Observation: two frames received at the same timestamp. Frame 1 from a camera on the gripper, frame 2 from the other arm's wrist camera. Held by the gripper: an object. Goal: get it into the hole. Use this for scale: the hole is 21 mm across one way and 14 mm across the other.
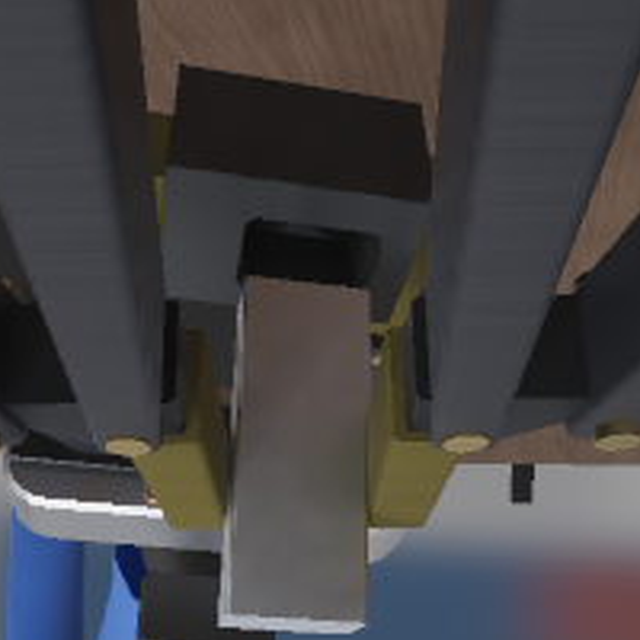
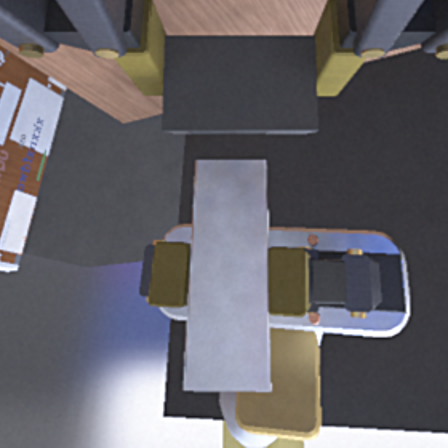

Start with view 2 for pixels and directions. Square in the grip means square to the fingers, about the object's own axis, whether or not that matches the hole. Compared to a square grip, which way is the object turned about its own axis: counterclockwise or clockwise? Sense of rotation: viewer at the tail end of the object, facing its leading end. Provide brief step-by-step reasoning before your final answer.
Across its leading end, its midline runs from (197, 164) to (265, 165)
Square in the fingers, that would run from (198, 166) to (265, 164)
So it's rolled about 10° clockwise
Final answer: Clockwise
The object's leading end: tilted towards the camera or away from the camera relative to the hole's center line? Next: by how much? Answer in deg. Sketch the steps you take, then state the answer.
If it were straight, the object would be seen about 93° from end-on
It's seen about 77° from end-on
Its tail end leans 93 - 77 = 16° towards the camera, so its leading end points away from the camera
Final answer: Away, 16°
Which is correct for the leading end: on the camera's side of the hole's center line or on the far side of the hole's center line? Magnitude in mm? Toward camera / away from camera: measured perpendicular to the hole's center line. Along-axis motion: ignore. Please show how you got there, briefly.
View 2: leading end at (231, 165), hole at (227, 132)
View 1: leading end at (302, 302), hole at (308, 262)
Let g be the gap along the axis, d the offset away from view 2's camera, and s the offset to the right in view 2
s ≈ 1.0 mm
In view 2 it looks 8.7 mm out along the axis: 1.0 g + 0.03 d = 8.7
In view 1 it looks 5.8 mm out along the axis: 0.68 g - 0.71 d - 0.17 s = 5.8
Solving: g = 8.7 mm, d = -0.1 mm
Final answer: Camera's side, 0.1 mm
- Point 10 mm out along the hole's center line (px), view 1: (309, 309)
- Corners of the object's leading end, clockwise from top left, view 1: (245, 275), (371, 290), (353, 326), (237, 313)
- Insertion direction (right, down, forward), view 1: [0.00, -0.84, 0.55]
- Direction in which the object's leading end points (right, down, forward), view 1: [0.04, -0.95, 0.30]
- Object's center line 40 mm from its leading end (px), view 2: (228, 340)
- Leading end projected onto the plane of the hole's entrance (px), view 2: (231, 132)
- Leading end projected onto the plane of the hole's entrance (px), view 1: (301, 261)
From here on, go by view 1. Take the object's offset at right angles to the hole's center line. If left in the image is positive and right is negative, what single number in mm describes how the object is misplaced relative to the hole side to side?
+1.0 mm
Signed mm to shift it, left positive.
-1.0 mm
